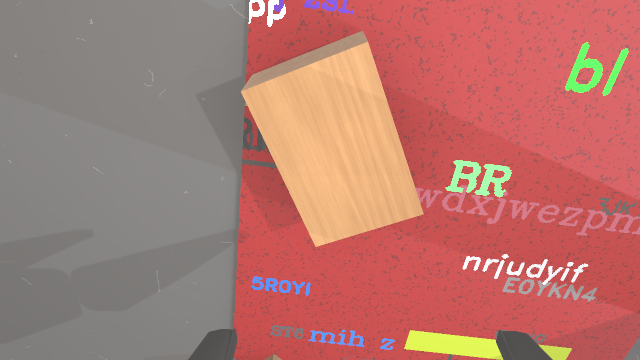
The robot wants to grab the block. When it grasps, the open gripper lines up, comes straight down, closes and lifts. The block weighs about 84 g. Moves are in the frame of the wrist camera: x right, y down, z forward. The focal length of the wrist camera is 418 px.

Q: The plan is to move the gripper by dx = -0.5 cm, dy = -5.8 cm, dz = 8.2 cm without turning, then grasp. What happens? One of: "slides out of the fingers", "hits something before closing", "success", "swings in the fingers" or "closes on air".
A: success

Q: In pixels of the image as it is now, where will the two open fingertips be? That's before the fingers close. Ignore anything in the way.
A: (260, 154) and (415, 153)

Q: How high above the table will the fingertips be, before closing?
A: 1.3 cm
